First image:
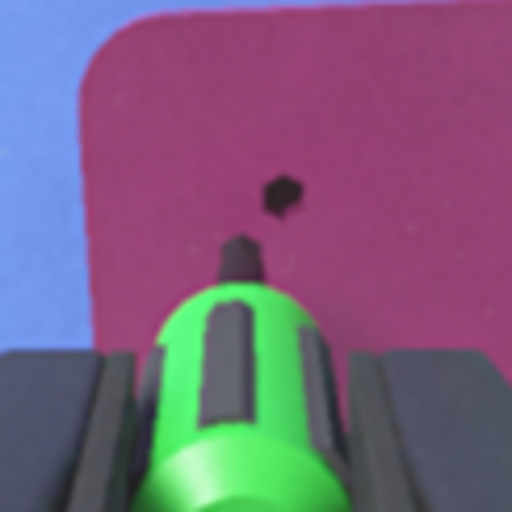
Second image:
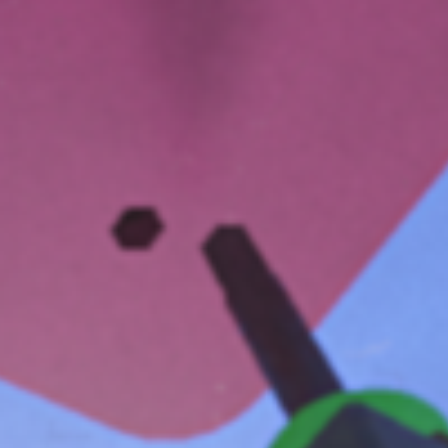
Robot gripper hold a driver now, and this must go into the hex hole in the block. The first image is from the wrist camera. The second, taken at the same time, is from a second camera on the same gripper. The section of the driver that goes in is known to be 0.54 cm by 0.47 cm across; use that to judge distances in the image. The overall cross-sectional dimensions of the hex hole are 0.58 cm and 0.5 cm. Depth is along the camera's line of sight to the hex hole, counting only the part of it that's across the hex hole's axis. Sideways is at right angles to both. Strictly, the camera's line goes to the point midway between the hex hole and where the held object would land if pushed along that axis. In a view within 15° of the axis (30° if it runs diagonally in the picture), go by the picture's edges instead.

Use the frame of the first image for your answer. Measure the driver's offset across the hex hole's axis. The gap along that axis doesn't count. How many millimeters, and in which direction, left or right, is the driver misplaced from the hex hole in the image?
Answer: 5 mm, left
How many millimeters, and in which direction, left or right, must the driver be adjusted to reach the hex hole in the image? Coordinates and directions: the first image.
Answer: 5 mm, right
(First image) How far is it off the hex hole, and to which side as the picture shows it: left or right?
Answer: 5 mm to the left
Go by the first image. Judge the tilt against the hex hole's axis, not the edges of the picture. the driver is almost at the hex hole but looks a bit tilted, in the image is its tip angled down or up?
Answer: its tip is angled up.
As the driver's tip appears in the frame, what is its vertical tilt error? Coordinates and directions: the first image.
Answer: Tip tilted up
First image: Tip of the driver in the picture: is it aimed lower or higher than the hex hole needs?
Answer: higher
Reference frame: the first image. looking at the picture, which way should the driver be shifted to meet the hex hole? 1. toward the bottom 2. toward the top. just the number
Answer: 2
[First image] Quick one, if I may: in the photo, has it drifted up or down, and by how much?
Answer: Down, 5 mm
